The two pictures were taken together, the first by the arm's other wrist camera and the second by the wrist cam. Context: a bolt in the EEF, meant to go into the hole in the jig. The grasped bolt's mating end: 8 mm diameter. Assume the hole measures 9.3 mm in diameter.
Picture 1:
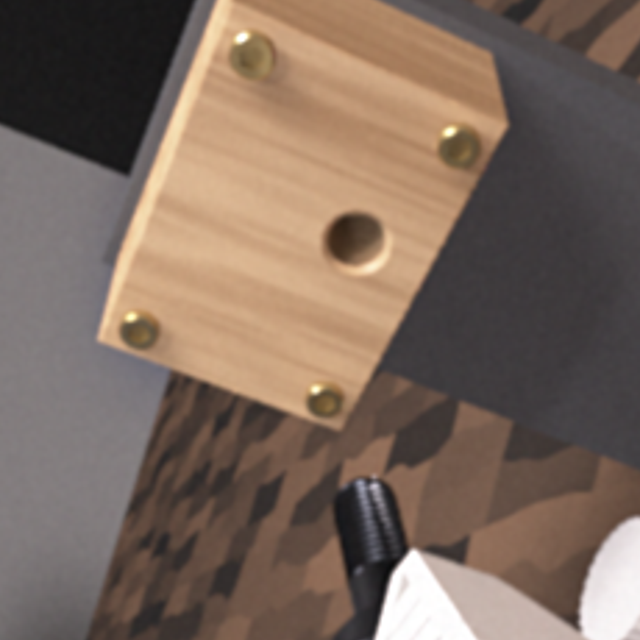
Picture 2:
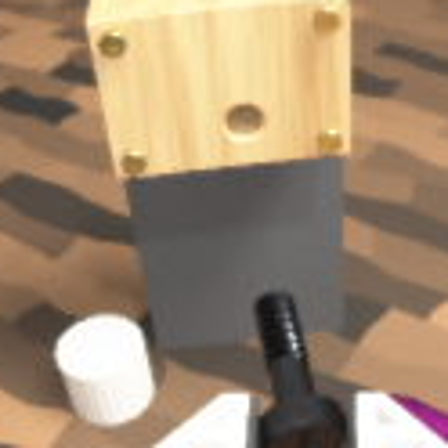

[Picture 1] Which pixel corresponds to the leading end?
(364, 501)

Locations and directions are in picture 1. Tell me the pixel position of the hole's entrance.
(356, 243)

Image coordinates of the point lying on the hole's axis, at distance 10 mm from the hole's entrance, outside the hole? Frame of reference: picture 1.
(357, 274)

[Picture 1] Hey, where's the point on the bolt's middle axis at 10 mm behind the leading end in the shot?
(375, 553)

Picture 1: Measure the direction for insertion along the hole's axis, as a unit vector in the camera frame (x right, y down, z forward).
[0.00, -0.64, 0.77]

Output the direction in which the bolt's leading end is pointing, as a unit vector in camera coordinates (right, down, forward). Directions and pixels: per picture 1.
[-0.12, -0.63, 0.77]

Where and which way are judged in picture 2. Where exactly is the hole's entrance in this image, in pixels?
(244, 122)

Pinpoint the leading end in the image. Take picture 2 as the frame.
(273, 303)

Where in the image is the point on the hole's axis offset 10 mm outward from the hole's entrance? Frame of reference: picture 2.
(247, 143)

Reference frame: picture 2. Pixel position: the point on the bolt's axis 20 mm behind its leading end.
(293, 388)

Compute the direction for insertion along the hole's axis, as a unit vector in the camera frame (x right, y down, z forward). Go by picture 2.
[-0.09, -0.72, 0.69]

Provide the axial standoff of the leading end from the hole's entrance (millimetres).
67.1 mm

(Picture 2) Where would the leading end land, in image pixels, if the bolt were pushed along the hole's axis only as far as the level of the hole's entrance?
(245, 122)

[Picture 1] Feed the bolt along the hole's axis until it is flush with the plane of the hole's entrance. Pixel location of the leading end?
(357, 241)

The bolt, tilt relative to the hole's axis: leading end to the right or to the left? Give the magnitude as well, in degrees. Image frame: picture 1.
Left, 7 deg

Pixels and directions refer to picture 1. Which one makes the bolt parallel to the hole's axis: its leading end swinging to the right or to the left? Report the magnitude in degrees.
Right, 7 deg
